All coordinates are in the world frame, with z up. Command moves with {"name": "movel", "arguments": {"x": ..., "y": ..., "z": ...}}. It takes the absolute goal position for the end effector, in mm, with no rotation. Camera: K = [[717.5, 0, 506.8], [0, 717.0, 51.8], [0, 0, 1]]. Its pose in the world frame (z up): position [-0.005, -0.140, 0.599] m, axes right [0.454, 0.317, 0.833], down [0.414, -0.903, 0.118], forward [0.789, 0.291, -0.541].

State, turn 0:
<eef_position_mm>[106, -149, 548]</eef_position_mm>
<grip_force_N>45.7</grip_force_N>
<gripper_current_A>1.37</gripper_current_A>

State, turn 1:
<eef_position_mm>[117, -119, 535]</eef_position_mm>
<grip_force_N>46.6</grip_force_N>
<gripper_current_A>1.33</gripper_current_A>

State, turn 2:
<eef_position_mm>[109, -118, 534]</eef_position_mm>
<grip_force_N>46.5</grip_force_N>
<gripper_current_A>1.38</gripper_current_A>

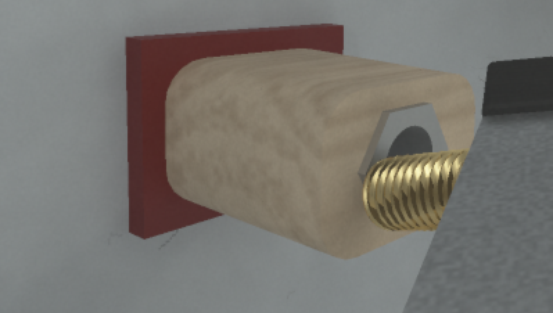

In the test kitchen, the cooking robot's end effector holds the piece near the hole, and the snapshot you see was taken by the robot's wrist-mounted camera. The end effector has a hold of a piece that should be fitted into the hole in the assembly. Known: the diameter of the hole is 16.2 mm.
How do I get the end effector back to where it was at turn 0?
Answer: {"name": "movel", "arguments": {"x": 106, "y": -149, "z": 548}}
